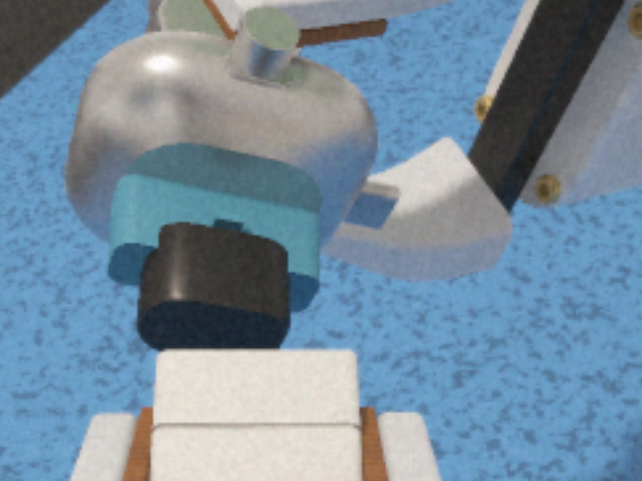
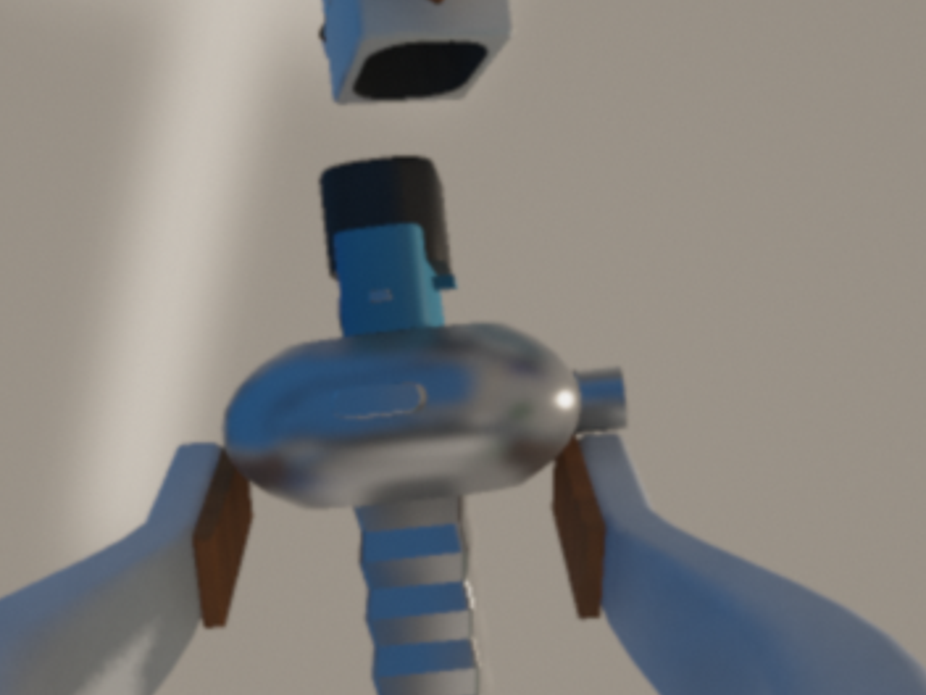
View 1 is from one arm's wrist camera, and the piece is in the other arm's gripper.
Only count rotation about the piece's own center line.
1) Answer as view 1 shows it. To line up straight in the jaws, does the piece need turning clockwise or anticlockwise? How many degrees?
anticlockwise, 6°

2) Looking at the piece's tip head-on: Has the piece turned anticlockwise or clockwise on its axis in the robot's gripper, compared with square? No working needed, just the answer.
clockwise
